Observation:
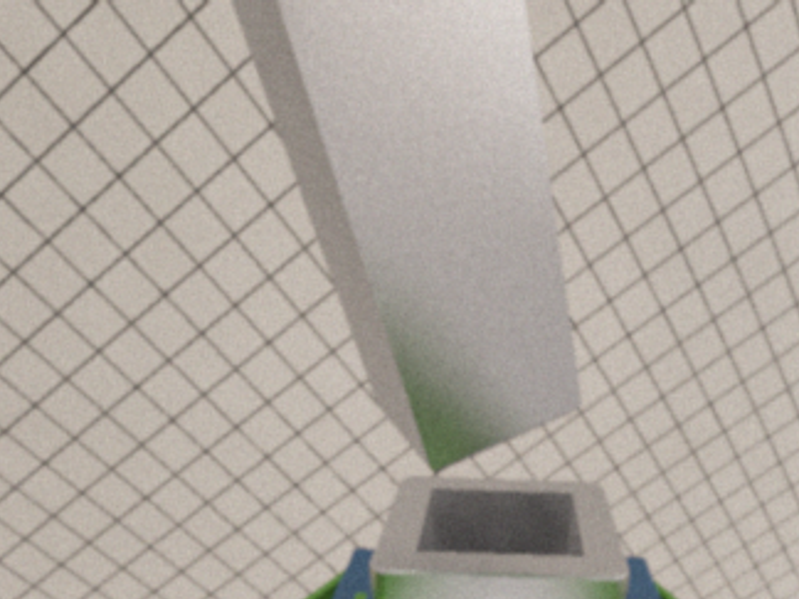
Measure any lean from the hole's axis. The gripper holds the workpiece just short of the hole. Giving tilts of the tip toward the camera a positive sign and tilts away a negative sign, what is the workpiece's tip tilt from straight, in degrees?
-14°

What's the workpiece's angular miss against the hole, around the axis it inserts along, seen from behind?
26 degrees counterclockwise

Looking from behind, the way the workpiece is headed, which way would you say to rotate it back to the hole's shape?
Clockwise.

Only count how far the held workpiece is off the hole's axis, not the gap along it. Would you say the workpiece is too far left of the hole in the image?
Yes

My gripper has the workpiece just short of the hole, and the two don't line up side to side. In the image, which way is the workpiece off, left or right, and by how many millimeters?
Left, 3.7 mm

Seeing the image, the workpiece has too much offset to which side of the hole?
The left

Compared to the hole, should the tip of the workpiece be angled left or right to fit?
Left.

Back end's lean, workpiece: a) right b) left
b

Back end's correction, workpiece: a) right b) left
a

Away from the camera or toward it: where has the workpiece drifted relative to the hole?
Away from it
